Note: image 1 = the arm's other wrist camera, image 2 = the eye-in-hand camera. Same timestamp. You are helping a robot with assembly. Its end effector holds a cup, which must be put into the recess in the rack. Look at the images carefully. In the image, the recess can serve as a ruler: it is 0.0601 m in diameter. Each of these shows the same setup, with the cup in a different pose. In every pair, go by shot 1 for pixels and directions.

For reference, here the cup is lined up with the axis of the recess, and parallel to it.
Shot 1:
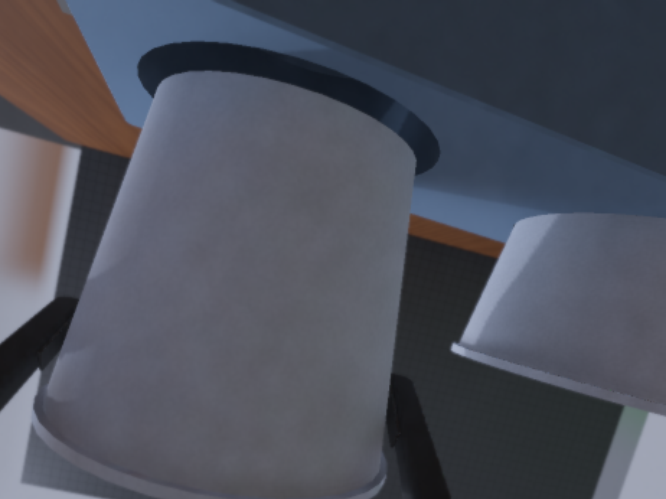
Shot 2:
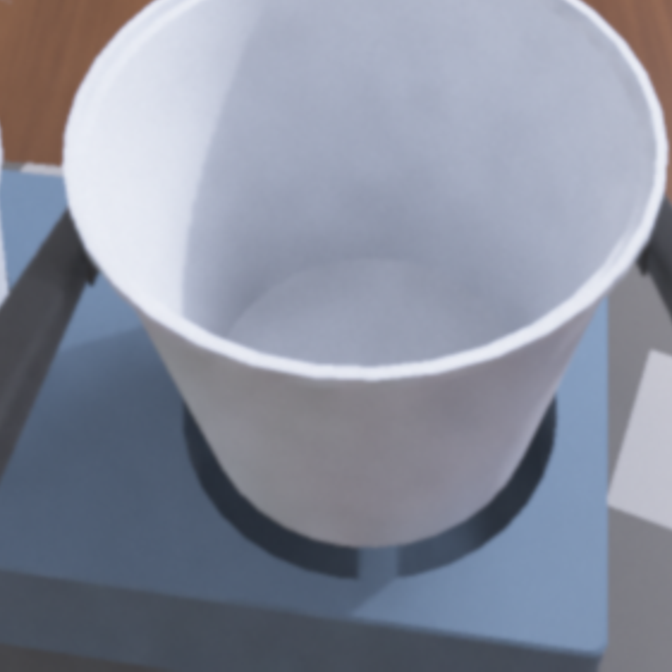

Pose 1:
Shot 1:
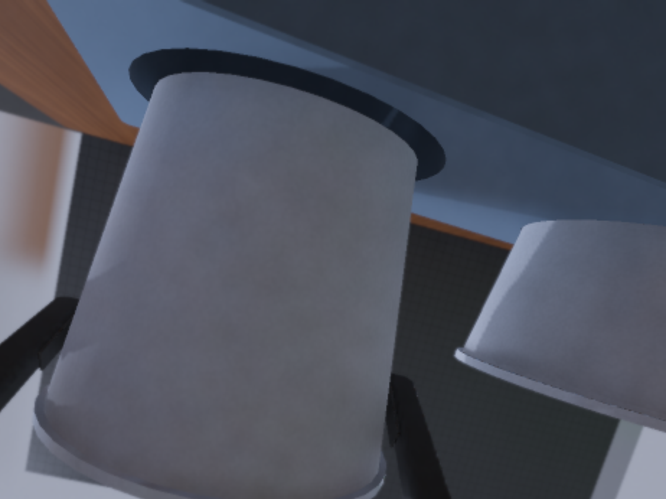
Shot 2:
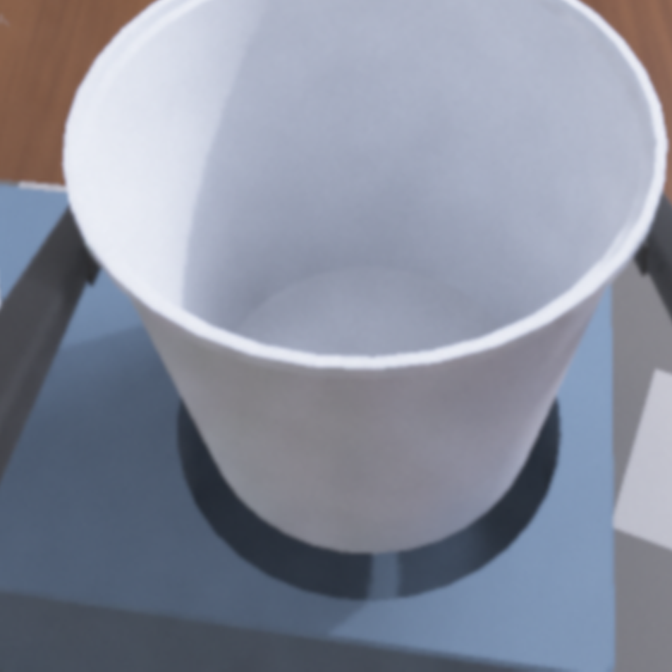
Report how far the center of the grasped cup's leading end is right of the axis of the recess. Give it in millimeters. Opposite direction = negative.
-0.2

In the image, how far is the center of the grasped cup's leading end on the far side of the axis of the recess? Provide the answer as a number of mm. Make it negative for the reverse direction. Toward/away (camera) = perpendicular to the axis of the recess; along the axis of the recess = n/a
2.9

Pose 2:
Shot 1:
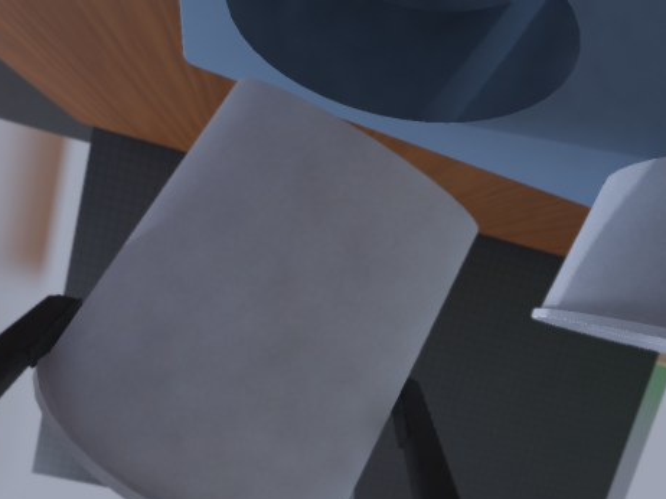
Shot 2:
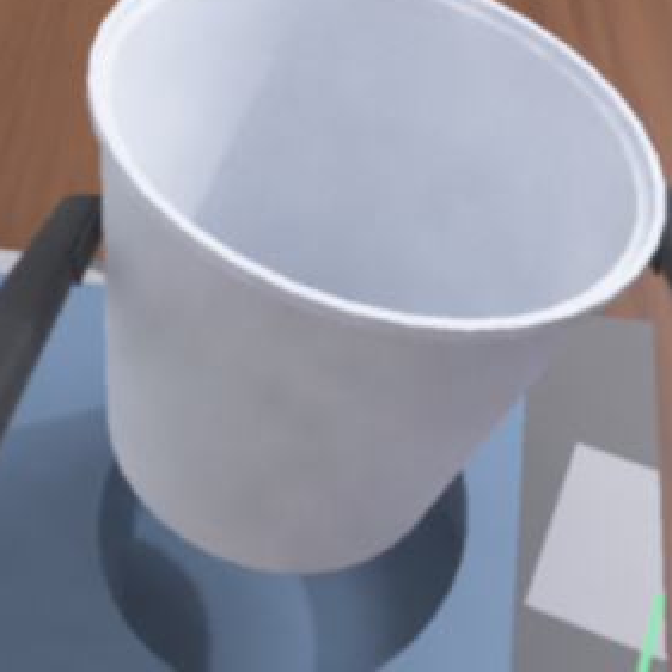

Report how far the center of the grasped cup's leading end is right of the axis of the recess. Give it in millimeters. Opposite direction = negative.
-0.8

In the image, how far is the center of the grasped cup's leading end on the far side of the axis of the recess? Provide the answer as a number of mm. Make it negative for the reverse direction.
4.4

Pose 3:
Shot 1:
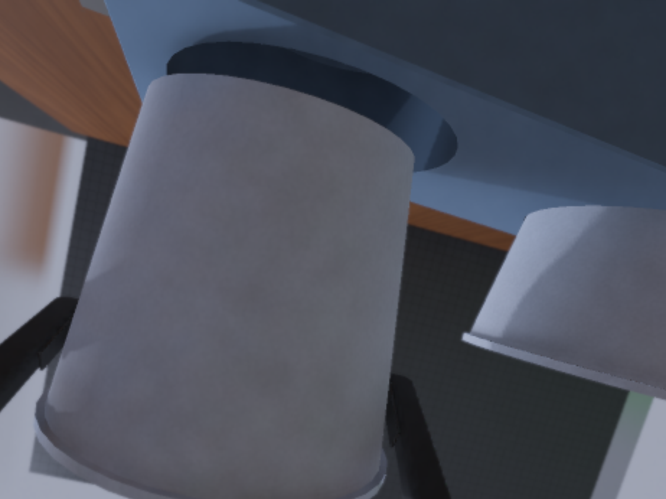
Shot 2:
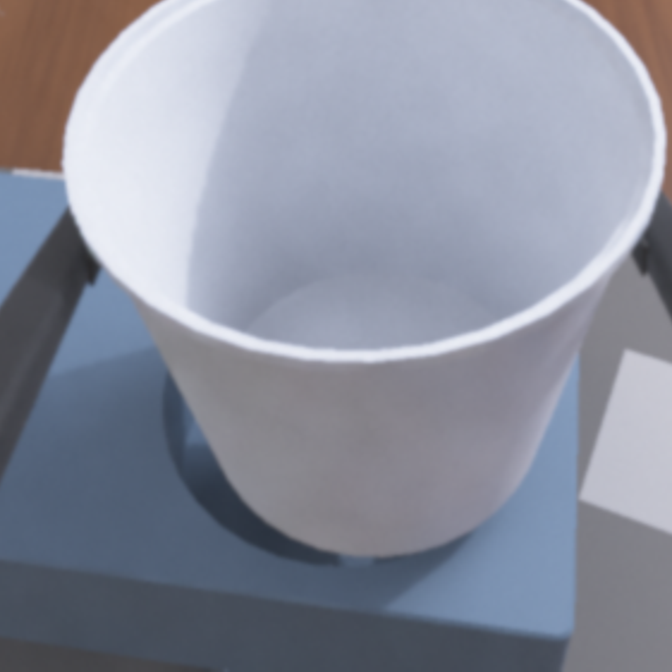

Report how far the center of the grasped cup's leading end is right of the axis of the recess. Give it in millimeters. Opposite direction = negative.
-5.0

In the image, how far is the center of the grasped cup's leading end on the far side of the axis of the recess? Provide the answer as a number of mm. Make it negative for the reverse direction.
-5.2

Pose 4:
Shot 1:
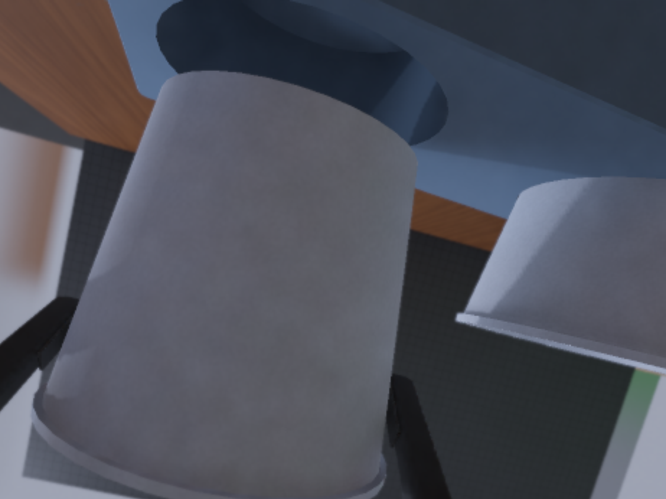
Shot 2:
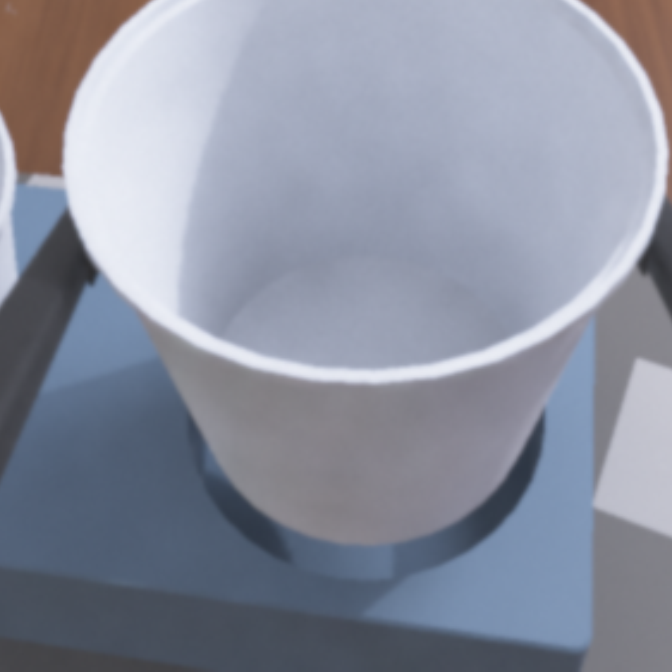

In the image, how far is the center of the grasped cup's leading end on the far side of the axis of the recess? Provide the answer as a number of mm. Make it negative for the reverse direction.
-3.4
